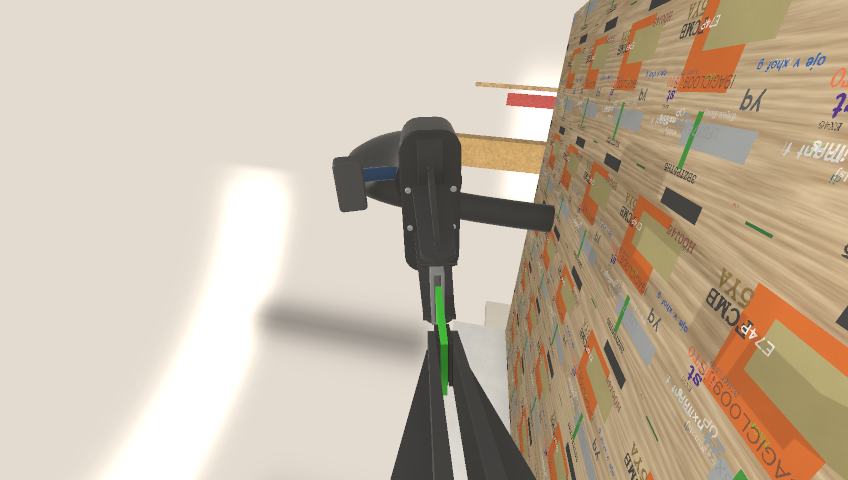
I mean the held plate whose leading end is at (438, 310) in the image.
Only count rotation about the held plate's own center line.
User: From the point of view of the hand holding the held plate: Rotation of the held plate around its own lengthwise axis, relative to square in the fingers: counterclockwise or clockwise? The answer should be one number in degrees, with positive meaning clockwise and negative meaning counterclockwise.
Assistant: -1
